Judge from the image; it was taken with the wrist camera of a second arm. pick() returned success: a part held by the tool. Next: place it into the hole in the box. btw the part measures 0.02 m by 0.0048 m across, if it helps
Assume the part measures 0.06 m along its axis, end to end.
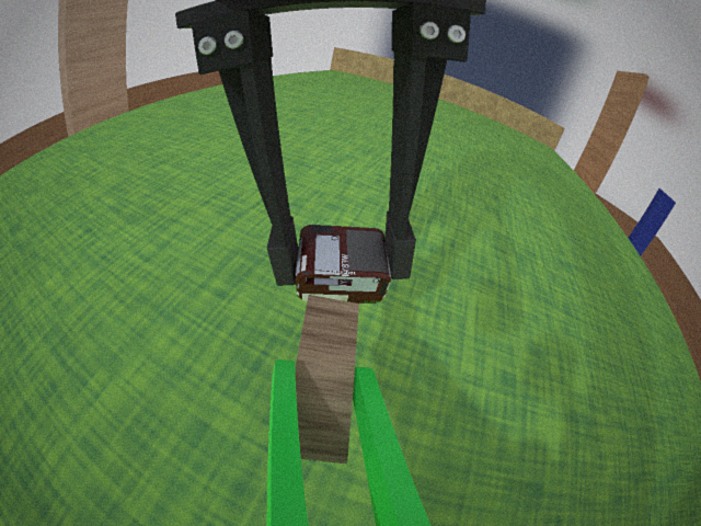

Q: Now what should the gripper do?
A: Tilt the part's tail end 7 deg to the right, pivoting on its tip. Roll it 5 deg anticlockwise, as seen from its tail end. Move the part 1.6 mm to the left and 6.0 mm further from the camera. Then push it straight in.

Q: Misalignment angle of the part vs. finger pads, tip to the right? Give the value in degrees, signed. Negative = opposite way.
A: 7

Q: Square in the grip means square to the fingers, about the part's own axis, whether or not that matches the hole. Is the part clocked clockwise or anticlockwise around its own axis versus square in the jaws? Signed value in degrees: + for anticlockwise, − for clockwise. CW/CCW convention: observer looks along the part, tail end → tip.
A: 7

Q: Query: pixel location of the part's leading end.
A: (333, 302)

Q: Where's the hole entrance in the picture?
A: (329, 281)

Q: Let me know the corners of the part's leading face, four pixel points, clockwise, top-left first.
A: (308, 294), (359, 303), (356, 309), (307, 300)

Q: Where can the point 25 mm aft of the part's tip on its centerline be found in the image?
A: (325, 361)

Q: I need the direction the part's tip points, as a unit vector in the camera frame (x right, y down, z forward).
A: [0.07, -0.76, 0.65]

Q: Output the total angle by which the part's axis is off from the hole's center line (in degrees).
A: 7
